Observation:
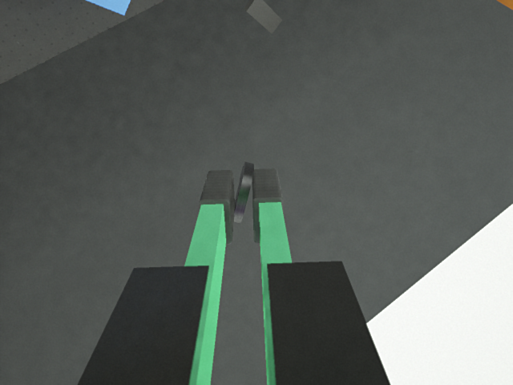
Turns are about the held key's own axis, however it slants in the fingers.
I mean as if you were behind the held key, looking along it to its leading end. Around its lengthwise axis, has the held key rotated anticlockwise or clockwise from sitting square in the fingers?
clockwise
